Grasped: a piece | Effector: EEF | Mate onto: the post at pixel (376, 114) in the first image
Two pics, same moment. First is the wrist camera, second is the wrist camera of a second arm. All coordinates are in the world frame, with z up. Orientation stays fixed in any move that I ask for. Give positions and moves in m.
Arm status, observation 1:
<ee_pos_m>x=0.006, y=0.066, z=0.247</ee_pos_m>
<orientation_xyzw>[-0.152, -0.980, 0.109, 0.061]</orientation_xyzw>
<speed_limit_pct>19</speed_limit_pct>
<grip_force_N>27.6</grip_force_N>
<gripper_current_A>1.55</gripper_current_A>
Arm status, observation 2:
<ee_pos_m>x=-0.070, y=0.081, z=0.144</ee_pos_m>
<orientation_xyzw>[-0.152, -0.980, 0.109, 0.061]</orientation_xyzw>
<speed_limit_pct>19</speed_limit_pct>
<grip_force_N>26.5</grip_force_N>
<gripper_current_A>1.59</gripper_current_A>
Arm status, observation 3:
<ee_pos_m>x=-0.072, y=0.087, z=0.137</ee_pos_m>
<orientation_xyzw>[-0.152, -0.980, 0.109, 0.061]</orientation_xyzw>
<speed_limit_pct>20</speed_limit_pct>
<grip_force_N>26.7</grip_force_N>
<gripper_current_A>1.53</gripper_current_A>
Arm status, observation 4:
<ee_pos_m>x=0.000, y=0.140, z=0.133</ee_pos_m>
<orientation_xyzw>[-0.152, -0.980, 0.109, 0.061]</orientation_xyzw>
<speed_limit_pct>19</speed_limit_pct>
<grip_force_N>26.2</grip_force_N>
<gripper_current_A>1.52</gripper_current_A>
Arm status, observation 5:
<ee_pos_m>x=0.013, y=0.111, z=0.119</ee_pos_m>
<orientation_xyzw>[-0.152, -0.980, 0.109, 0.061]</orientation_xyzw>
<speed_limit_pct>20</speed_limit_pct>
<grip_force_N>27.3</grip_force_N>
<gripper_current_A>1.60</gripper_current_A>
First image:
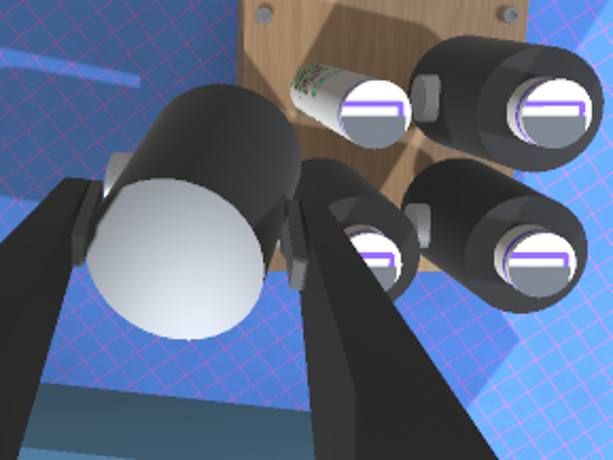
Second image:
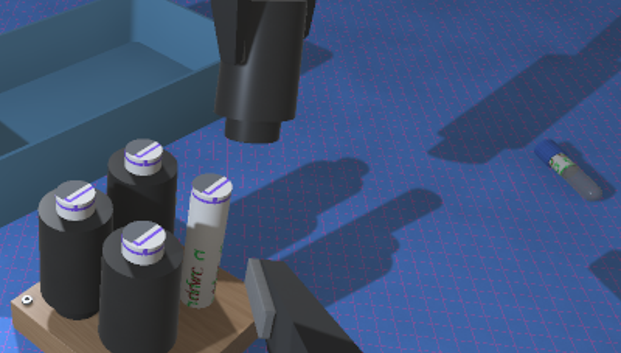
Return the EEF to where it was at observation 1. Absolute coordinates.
x=0.006, y=0.066, z=0.247
